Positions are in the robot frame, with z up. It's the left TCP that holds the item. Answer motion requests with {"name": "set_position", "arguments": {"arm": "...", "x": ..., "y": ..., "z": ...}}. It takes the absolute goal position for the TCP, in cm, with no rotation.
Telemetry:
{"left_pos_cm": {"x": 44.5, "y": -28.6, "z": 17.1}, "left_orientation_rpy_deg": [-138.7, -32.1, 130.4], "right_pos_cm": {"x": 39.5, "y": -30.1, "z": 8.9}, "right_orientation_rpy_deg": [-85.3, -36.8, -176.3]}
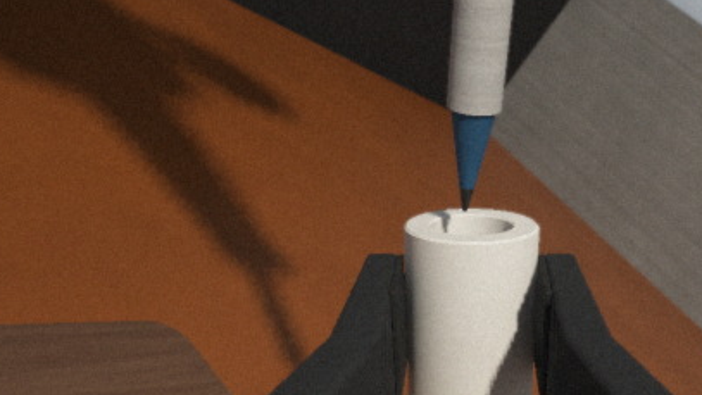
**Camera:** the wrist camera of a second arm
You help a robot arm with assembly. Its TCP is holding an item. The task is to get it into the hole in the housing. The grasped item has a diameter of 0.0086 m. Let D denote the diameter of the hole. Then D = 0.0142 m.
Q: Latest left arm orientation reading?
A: [-138.7, -32.1, 130.4]
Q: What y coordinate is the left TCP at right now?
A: -28.6
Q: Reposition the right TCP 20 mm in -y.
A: {"name": "set_position", "arguments": {"arm": "right", "x": 39.5, "y": -32.1, "z": 8.9}}
